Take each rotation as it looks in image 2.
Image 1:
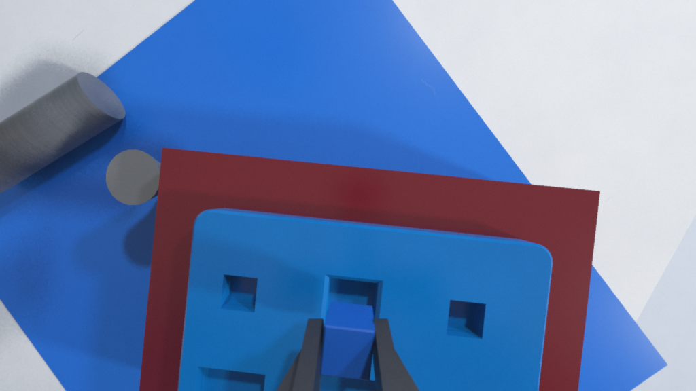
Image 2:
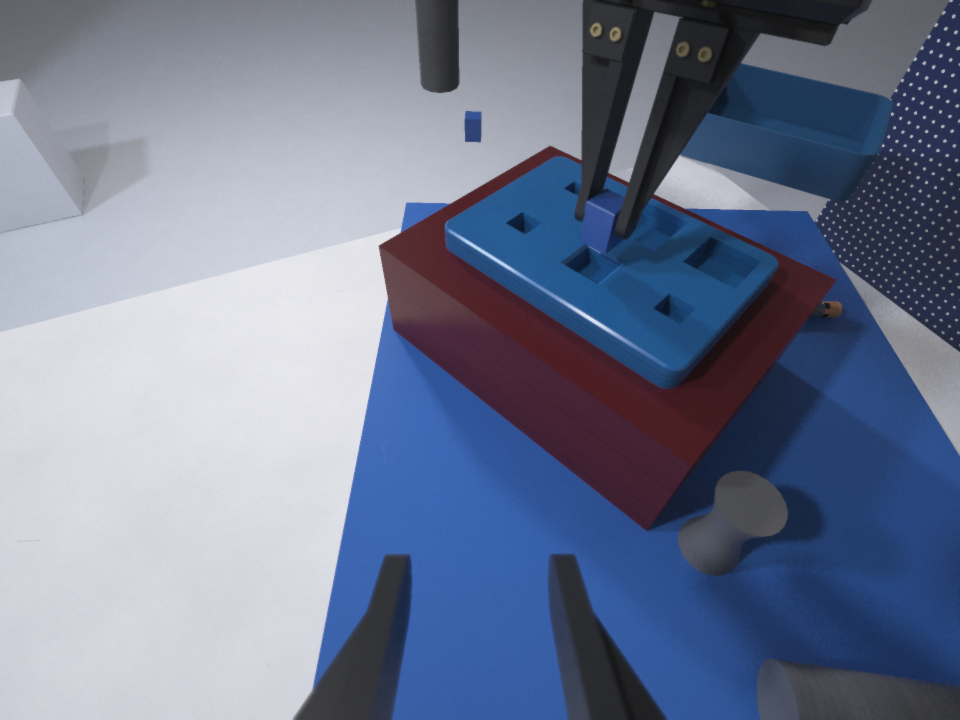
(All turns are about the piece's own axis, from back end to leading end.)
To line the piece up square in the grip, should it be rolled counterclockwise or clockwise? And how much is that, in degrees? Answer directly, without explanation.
Counterclockwise, 5.8°
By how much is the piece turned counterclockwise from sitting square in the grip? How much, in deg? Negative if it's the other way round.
-5.8
